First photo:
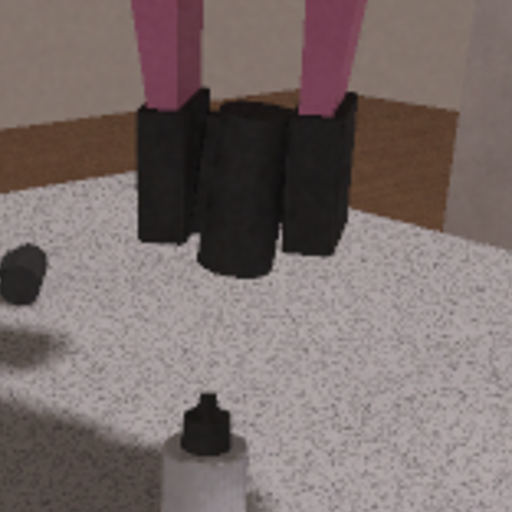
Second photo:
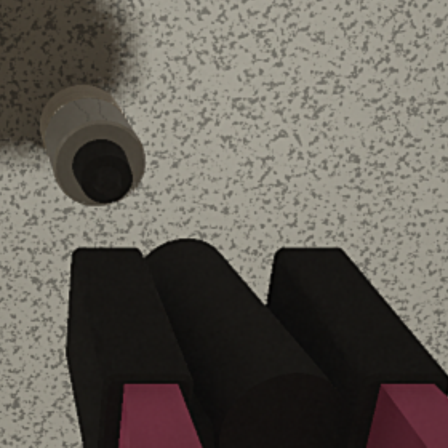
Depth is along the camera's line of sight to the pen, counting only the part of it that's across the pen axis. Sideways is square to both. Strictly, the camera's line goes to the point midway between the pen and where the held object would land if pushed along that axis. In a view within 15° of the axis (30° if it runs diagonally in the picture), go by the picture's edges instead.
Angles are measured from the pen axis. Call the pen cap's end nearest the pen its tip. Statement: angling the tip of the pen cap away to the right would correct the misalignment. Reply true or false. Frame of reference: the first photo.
true
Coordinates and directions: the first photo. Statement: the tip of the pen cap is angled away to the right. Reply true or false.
false
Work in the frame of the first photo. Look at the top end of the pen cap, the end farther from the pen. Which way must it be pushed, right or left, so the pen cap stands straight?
Left
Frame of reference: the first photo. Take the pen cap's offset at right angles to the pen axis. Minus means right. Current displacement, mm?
-4.2 mm
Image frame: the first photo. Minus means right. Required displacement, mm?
4.2 mm
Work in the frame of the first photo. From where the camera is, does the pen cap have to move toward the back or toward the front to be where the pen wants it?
back
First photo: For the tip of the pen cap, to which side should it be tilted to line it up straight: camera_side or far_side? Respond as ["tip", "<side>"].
["tip", "camera_side"]
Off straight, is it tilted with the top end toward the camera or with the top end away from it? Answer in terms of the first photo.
Top toward
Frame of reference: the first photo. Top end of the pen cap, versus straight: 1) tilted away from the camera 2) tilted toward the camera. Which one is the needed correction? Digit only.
1
